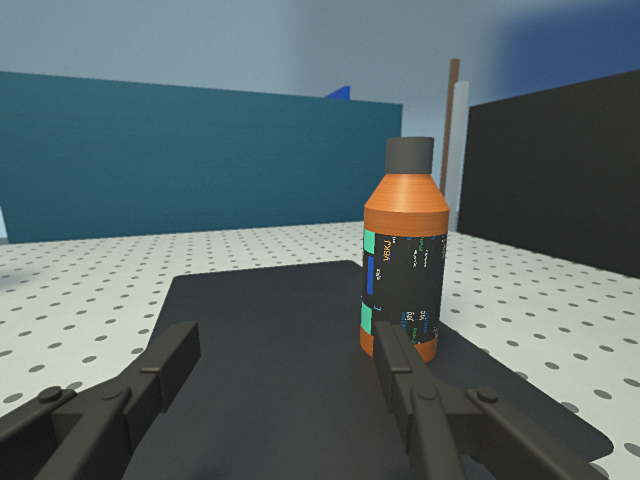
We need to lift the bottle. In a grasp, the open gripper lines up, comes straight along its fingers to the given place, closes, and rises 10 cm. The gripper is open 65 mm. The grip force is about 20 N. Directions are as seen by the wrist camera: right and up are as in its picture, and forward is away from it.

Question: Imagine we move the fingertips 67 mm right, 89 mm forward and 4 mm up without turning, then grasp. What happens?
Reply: It's held firmly, and lifts cleanly.
